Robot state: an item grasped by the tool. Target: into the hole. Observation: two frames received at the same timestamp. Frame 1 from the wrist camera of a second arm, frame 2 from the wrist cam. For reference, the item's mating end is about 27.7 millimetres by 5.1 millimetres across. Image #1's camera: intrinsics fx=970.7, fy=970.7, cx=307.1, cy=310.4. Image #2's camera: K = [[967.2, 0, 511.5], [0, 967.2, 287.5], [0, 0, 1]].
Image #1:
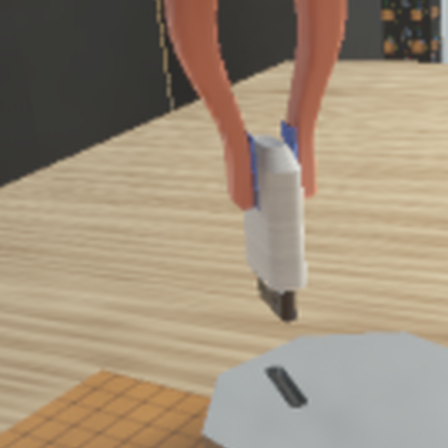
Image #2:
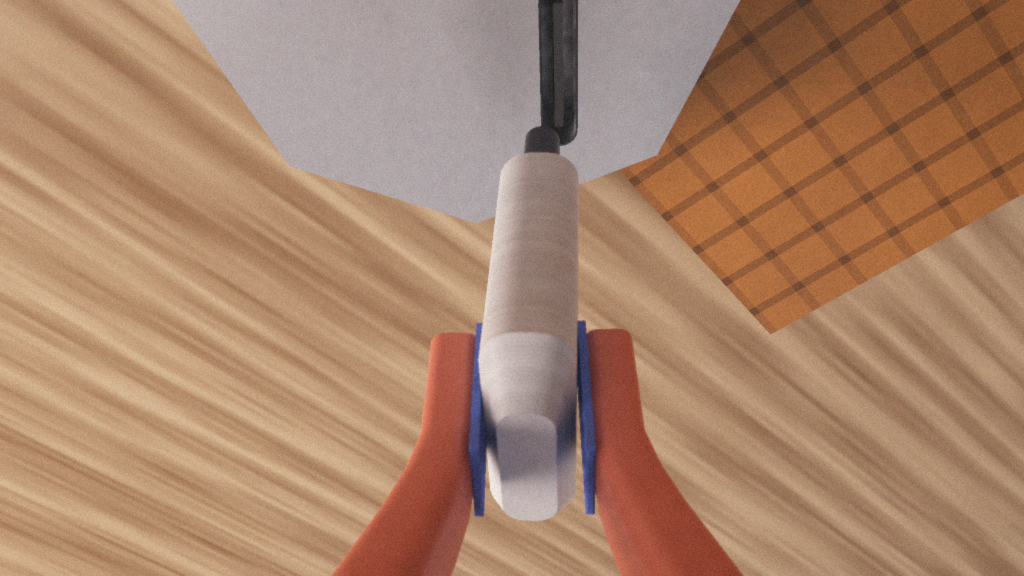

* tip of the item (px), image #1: (277, 307)
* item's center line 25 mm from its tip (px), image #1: (272, 229)

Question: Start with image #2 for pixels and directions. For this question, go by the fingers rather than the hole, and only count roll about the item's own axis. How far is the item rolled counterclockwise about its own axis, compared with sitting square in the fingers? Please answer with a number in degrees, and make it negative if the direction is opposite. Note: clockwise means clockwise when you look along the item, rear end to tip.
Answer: 0

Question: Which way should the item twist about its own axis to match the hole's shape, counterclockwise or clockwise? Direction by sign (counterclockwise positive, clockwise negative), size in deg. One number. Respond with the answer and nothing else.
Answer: 0
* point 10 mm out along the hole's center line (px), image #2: (560, 98)
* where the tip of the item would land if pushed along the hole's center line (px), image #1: (283, 367)

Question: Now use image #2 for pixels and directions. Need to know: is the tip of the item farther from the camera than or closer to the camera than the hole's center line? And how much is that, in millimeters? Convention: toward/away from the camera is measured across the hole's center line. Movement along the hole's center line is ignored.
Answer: 11.6 mm farther
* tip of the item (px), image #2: (543, 201)

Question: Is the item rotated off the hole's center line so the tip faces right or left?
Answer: right

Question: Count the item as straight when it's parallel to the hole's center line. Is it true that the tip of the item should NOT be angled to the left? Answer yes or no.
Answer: no

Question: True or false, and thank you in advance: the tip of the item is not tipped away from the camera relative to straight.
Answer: True

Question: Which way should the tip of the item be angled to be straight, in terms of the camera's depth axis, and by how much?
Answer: Away from the camera, 3°
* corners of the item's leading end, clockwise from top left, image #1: (256, 294), (272, 292), (299, 320), (282, 323)
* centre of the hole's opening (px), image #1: (285, 385)
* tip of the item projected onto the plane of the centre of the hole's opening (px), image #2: (541, 132)
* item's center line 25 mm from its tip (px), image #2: (537, 311)
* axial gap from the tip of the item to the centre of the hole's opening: 21.2 mm
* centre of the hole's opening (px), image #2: (558, 69)
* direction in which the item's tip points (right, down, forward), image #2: [0.06, -0.67, 0.74]
